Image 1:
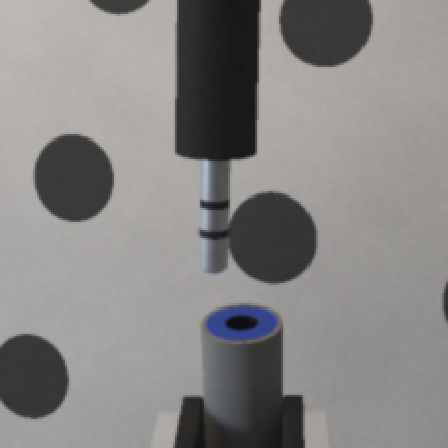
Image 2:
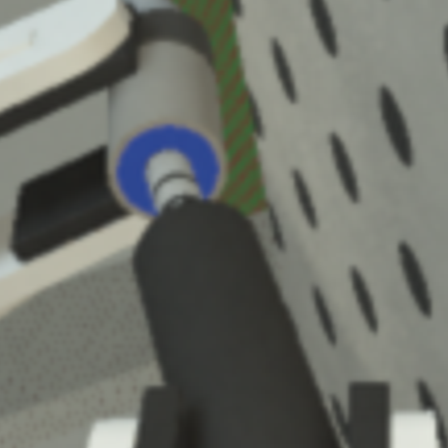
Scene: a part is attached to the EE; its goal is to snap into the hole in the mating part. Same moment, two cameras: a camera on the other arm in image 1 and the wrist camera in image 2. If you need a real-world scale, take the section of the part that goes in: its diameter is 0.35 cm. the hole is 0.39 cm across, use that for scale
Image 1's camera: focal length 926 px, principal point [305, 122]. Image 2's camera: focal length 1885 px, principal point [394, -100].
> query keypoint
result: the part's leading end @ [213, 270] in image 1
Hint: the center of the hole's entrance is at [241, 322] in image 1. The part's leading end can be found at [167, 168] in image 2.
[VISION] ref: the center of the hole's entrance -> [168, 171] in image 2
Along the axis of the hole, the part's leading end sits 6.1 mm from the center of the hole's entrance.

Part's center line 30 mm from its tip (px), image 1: [218, 10]
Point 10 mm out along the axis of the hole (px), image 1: [239, 243]
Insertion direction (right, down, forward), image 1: [0.00, 0.96, 0.28]
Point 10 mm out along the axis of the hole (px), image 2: [172, 232]
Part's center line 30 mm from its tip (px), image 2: [238, 381]
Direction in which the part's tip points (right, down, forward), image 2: [-0.26, -0.32, 0.91]
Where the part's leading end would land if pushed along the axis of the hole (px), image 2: [165, 132]
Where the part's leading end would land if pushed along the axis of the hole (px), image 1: [214, 317]
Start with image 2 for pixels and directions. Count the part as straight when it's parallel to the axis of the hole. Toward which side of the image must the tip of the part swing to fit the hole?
Right
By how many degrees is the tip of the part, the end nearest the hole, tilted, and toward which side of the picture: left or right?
6.9° to the left
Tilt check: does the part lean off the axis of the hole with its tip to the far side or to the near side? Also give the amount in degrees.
Far side, 0.5°
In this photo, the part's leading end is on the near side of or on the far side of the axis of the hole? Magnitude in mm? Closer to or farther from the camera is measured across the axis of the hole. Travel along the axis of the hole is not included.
Near side, 3.5 mm
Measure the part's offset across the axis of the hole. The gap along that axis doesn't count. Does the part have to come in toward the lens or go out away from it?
out
